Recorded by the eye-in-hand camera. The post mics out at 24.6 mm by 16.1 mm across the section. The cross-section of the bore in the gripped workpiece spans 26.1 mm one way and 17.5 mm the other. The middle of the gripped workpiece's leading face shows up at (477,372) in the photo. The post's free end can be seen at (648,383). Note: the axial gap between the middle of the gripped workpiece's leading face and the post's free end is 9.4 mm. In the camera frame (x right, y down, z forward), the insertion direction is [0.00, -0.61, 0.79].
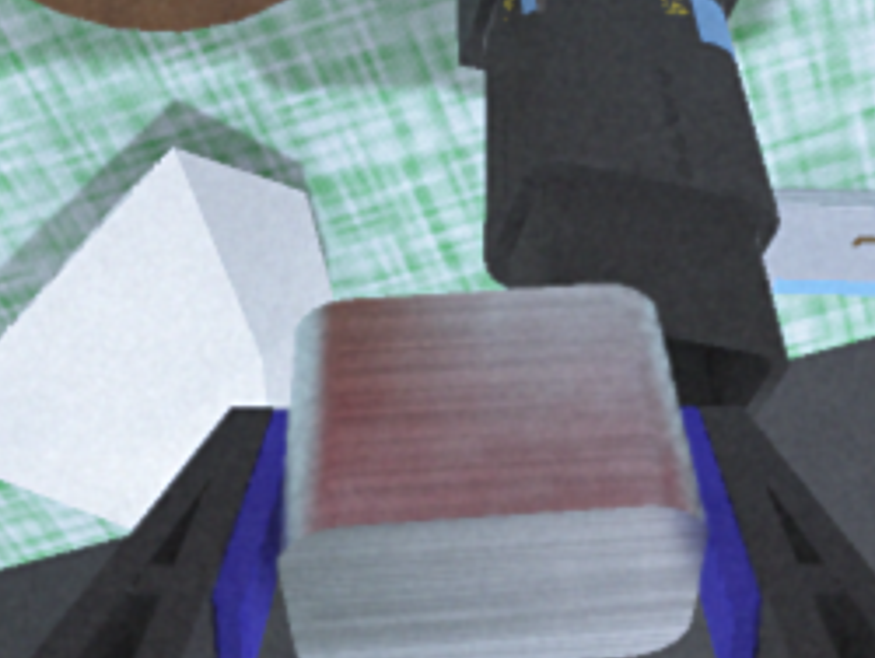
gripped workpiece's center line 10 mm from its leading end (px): (485,476)
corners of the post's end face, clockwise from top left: (553,307), (798,354), (732,451), (505,411)
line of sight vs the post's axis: 52 deg
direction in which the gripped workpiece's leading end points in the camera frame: [-0.07, -0.62, 0.78]
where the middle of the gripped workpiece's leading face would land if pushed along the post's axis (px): (477,289)
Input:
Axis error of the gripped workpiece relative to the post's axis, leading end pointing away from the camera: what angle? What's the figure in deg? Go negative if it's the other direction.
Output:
-1
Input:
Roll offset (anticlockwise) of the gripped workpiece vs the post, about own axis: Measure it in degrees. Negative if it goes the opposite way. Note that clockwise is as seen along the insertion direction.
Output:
16
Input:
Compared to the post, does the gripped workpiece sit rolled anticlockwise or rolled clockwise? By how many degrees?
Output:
16 deg anticlockwise
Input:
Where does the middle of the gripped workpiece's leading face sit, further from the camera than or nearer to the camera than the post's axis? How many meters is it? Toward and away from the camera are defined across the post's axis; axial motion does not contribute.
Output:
0.0149 m nearer
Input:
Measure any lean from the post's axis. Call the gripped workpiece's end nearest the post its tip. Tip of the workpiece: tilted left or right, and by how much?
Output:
Left by 4°
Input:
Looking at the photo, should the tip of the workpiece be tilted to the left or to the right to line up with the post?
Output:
To the right.
